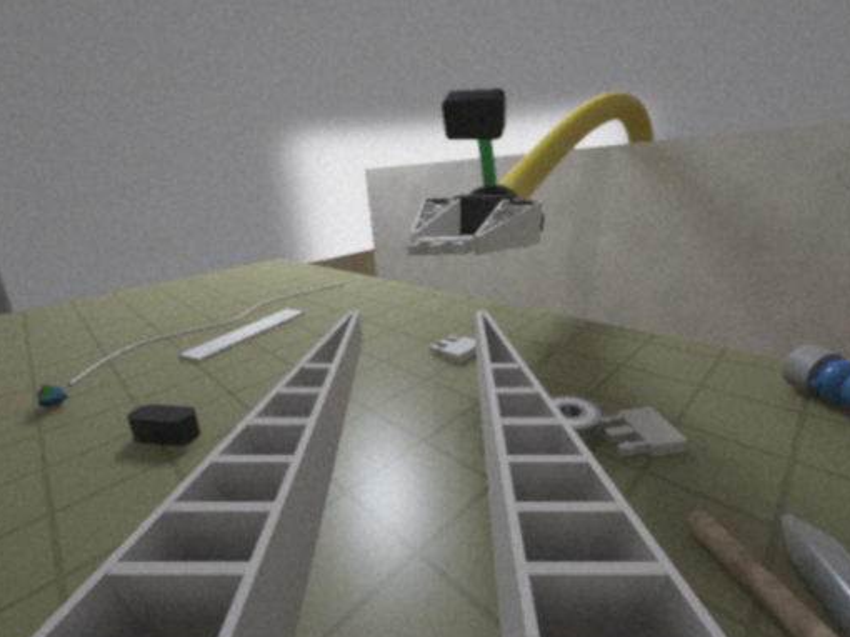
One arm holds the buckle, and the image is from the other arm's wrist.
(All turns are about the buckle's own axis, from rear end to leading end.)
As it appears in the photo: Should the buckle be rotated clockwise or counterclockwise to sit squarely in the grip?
Clockwise
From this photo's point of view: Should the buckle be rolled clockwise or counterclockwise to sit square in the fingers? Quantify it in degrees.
4.5° clockwise
